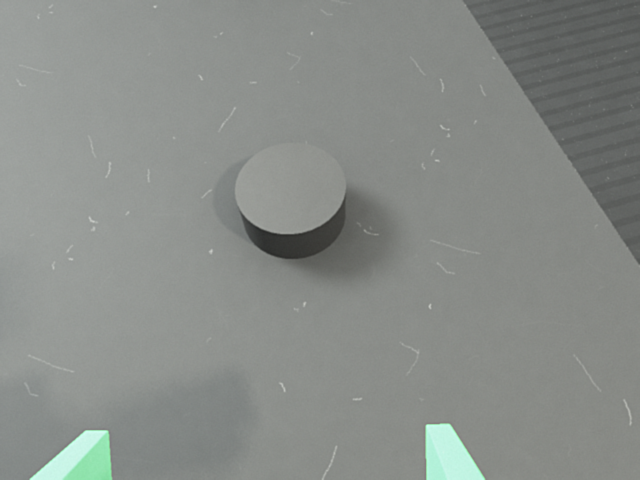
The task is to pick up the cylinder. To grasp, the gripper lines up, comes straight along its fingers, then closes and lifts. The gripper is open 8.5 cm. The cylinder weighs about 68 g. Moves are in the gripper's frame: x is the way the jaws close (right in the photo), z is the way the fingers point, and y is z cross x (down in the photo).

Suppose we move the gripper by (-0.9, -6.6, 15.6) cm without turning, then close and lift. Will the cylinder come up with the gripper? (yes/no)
yes

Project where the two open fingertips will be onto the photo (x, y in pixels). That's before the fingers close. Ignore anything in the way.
(202, 208) and (359, 203)

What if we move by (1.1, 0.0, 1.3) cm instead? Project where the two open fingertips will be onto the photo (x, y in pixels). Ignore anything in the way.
(164, 449) and (455, 444)

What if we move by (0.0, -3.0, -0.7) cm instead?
(91, 372) and (430, 365)

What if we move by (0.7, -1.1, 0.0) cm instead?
(133, 433) and (452, 427)

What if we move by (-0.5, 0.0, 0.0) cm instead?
(92, 472) and (407, 467)
